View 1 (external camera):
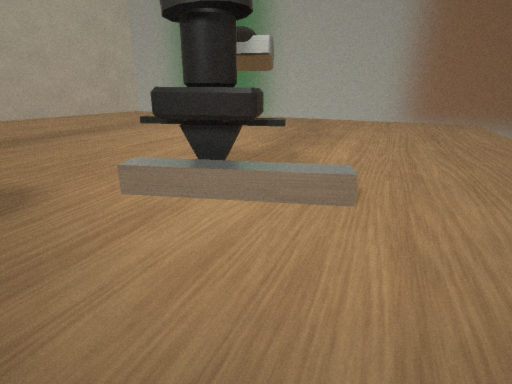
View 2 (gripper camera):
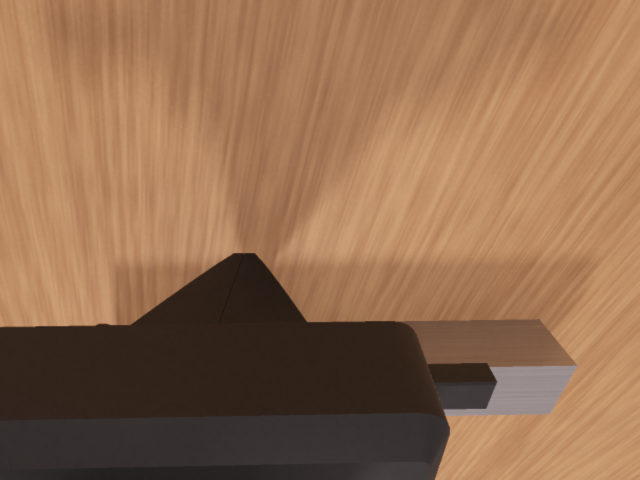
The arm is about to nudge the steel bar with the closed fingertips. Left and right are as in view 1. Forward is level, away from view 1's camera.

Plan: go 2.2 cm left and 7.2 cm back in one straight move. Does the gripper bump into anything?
Yes
